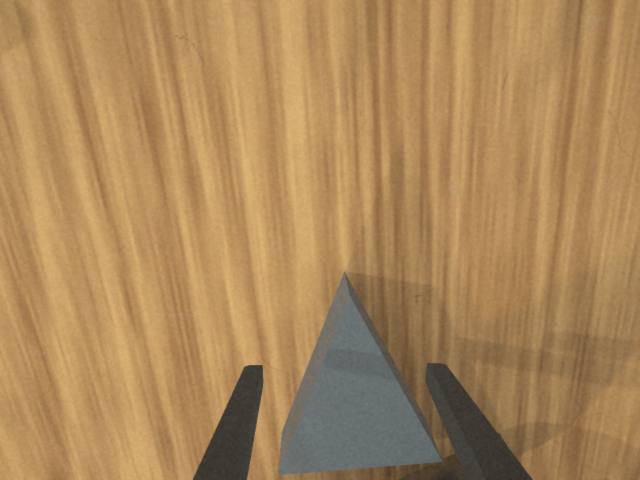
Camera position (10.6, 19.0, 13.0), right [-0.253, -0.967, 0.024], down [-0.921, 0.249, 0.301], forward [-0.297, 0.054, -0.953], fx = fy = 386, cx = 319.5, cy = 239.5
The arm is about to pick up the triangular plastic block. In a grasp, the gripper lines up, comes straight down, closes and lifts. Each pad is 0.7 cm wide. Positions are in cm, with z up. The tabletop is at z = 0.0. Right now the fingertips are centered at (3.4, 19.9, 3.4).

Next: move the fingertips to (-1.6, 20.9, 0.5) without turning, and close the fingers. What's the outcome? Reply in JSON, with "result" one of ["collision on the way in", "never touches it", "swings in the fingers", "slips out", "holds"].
{"result": "collision on the way in"}

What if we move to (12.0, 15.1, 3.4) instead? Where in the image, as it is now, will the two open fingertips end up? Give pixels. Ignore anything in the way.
(358, 2) and (573, 5)

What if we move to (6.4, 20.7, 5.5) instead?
(176, 329) and (395, 327)

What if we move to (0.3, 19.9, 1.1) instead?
(295, 403) and (422, 401)
